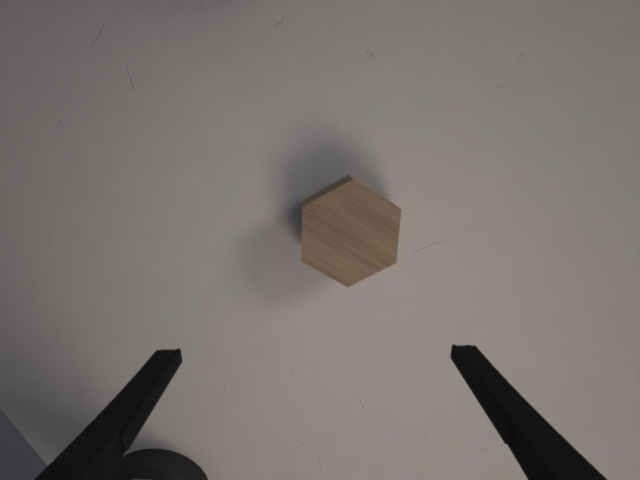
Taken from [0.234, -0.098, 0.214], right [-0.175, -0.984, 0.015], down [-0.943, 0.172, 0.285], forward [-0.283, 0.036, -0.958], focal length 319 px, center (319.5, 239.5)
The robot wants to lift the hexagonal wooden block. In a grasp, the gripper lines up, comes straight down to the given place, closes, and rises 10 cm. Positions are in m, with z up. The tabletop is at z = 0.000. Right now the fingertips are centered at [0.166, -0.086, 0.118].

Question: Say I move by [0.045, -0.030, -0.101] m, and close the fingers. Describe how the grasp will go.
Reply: A finger catches its edge, and pushes it aside.

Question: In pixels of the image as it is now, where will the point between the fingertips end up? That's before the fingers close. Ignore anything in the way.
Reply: [351, 178]

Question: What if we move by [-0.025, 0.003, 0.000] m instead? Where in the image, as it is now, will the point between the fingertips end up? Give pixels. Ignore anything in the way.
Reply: [321, 409]

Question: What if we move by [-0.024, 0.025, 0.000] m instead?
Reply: [261, 417]

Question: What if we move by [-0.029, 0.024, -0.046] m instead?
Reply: [280, 350]

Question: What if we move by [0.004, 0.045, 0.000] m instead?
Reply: [187, 362]

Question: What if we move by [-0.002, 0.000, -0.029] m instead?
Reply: [317, 314]

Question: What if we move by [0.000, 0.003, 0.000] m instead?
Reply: [308, 354]

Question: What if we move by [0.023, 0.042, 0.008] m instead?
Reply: [171, 327]
